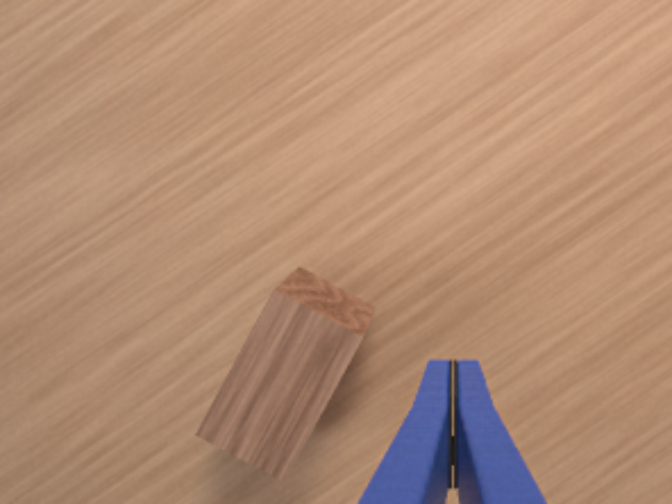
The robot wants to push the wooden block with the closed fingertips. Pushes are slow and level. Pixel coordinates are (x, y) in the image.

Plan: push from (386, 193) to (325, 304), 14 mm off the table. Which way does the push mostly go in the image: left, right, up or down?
down

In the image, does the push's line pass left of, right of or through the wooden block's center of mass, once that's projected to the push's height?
Through it

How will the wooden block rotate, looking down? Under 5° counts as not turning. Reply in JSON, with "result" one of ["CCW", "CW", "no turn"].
{"result": "no turn"}
